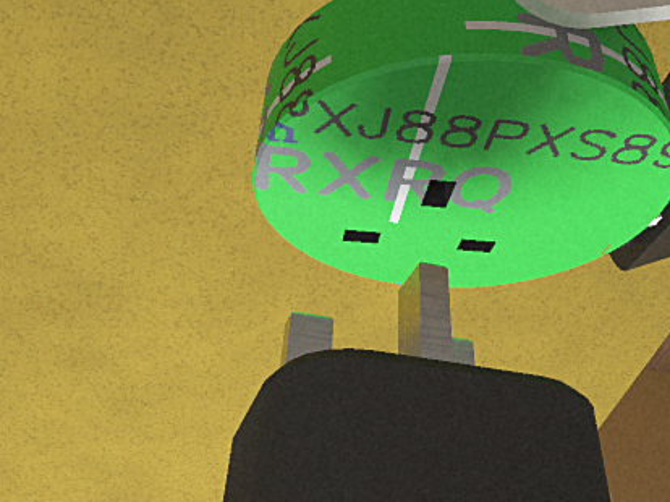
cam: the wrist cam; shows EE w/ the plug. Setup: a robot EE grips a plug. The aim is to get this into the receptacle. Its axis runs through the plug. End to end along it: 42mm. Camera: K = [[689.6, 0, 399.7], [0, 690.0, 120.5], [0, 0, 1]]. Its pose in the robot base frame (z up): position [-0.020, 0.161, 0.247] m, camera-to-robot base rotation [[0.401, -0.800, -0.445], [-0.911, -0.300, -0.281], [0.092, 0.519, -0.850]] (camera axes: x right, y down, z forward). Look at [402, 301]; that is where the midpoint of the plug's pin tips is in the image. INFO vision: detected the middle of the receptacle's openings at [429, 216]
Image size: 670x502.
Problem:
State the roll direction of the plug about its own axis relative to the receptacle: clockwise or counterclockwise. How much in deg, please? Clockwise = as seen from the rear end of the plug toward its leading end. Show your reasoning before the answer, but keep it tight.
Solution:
Across its leading end, its midline runs from [304, 284] to [494, 317]
Matched to the receptacle, that would run from [301, 293] to [500, 309]
So it's rolled about 10° clockwise
=> clockwise, 10°

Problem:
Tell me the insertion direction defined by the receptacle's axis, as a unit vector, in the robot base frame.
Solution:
[0.36, 0.06, -0.93]

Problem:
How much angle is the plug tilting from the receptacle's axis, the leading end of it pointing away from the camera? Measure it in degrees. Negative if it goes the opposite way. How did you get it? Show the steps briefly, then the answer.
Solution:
Leading end at [402, 301]
20 mm back along its center line: [403, 453]
If it were straight, that would be at [403, 457]
The difference has a component of 2.8 px towards the camera
At about 1.92 px/mm, that's 2.8 / 1.92 = 1.5 mm
Its rear end leans asin(1.5 / 20) = 4° that way, so its leading end points away from the camera
=> 4

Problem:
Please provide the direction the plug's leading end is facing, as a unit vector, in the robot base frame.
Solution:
[0.30, 0.03, -0.95]

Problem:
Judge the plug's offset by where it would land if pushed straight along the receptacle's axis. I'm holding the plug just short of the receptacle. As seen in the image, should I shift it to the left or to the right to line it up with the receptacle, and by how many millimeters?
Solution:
To the right, 4.4 mm

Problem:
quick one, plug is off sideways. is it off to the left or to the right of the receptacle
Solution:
to the left

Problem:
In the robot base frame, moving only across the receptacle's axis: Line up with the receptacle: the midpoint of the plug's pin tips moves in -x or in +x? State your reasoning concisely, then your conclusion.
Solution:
Move right ≈ 4.4 mm, along [0.42, -0.90, 0.10]
Move away from the camera ≈ 15.7 mm, along [-0.83, -0.43, -0.35]
x: 4.4 × 0.42 + 15.7 × -0.83 = -11.2 mm
=> -x

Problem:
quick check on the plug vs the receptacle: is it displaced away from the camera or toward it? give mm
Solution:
toward the camera, 15.7 mm

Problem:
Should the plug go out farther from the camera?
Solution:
Yes

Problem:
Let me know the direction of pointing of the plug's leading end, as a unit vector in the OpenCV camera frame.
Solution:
[0.00, -0.74, 0.67]

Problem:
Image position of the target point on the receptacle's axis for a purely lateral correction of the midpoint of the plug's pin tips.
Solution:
[433, 342]

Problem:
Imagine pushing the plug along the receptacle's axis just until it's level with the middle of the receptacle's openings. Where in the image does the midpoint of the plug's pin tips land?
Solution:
[402, 167]

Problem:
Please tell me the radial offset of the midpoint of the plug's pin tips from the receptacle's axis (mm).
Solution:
16.3 mm

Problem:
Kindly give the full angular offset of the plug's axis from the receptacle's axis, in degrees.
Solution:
4°
